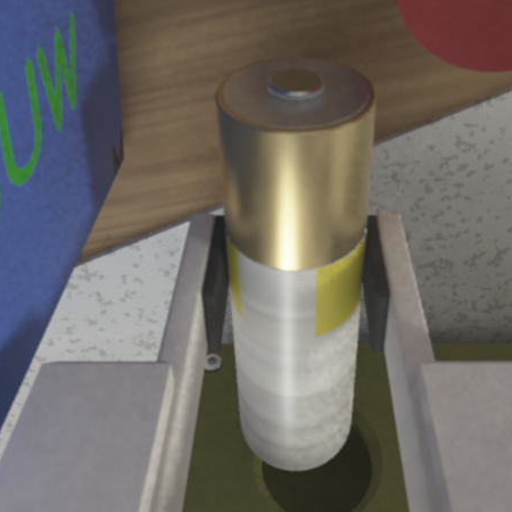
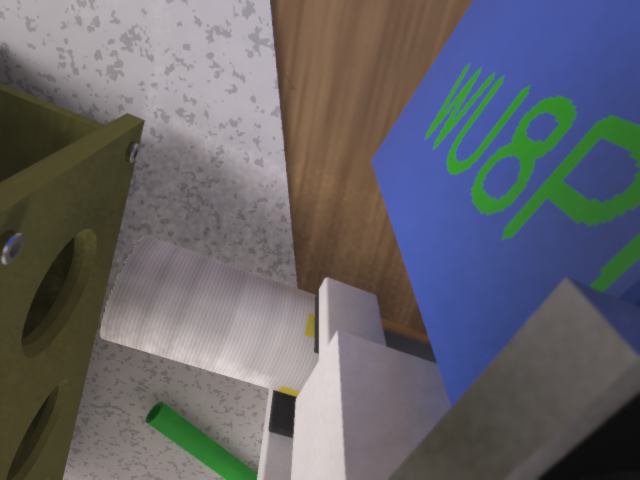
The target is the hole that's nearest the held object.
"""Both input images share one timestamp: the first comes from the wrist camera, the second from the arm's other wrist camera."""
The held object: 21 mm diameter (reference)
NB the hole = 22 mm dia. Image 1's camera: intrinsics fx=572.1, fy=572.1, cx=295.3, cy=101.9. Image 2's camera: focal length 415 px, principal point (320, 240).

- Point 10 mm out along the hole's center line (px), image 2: (117, 308)
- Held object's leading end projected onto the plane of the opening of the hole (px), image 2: (72, 268)

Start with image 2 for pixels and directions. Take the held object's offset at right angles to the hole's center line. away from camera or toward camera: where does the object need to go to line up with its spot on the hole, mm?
away from camera, 1.3 mm

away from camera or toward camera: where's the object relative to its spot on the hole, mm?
toward camera, 1.3 mm
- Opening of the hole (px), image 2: (63, 291)
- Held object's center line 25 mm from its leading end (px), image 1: (295, 324)
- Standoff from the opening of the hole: 9.8 mm
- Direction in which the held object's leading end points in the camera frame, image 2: [-0.92, -0.35, -0.20]
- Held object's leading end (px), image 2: (124, 285)
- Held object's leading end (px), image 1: (295, 413)
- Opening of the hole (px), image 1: (317, 454)
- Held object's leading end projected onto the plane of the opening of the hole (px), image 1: (295, 443)
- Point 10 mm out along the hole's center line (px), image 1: (318, 424)

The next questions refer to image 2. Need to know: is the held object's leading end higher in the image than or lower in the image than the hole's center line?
Higher

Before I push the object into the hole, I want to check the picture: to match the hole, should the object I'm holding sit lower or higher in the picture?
lower
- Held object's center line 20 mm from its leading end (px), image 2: (223, 317)

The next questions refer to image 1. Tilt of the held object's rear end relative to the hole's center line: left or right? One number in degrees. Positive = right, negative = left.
0
